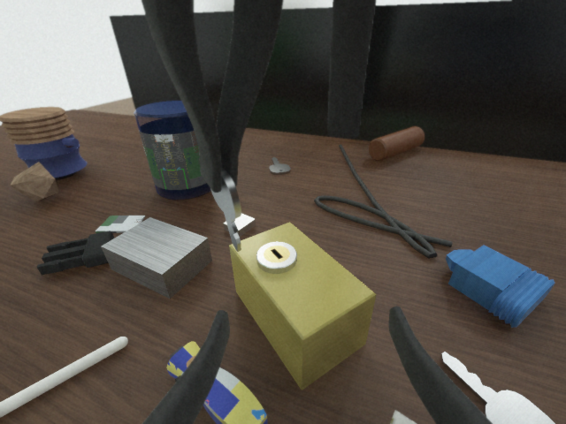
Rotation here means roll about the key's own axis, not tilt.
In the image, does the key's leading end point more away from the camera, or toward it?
away
